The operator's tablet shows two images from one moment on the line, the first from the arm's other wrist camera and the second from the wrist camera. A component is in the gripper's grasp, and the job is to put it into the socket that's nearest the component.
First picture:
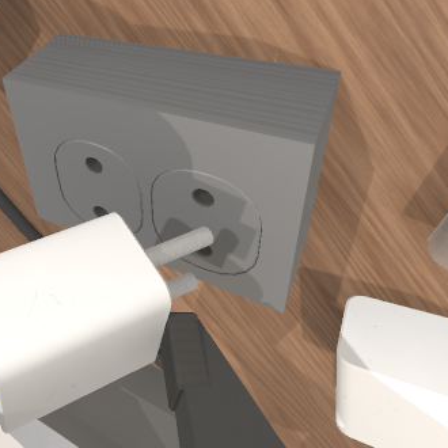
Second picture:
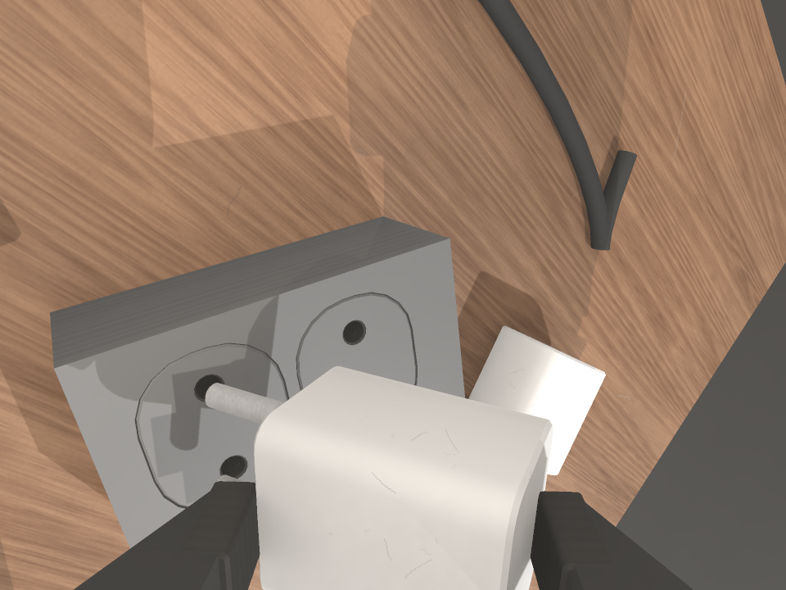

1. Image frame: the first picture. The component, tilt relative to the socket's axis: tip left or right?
Right
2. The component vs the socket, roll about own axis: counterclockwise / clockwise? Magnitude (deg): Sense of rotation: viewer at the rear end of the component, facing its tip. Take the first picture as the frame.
10° clockwise
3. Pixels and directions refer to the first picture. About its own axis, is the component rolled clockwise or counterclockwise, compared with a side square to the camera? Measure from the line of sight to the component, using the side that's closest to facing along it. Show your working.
Across its tip, its midline runs from (196, 251) to (206, 264)
Square to the camera, that would run from (197, 250) to (205, 266)
So it's rolled about 26° counterclockwise
Answer: Counterclockwise
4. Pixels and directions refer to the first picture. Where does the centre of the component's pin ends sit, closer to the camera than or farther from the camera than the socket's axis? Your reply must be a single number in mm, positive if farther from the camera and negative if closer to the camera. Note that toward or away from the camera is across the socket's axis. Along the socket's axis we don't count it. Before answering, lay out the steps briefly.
The first picture: tip at (201, 258), socket at (202, 224)
The second picture: tip at (215, 441), socket at (222, 429)
Let g be the gap along the axis, d the offset away from the first picture's camera, and s the offset to the right in the first picture
s ≈ 3.3 mm
In the first picture it looks 7.4 mm out along the axis: 0.77 g + 0.64 d - 0.01 s = 7.4
In the second picture it looks 1.2 mm out along the axis: 0.54 g - 0.75 d - 0.37 s = 1.2
Solving: g = 7.7 mm, d = 2.3 mm
Answer: 2.3
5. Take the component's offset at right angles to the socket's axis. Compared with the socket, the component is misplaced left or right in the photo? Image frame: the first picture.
Right
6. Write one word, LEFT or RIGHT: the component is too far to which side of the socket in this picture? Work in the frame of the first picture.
RIGHT
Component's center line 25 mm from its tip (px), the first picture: (112, 296)
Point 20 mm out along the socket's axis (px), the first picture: (171, 284)
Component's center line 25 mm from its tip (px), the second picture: (334, 483)
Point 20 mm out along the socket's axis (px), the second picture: (254, 485)
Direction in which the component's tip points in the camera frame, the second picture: [-0.90, -0.17, 0.40]
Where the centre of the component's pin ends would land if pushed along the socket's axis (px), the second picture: (205, 421)
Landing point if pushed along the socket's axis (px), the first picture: (212, 236)
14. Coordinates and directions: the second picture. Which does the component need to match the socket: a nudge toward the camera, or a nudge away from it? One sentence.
It needs a nudge away from the camera.
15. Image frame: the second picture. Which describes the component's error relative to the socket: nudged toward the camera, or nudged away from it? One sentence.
It's nudged toward the camera.
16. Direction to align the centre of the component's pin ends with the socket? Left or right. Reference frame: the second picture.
Right
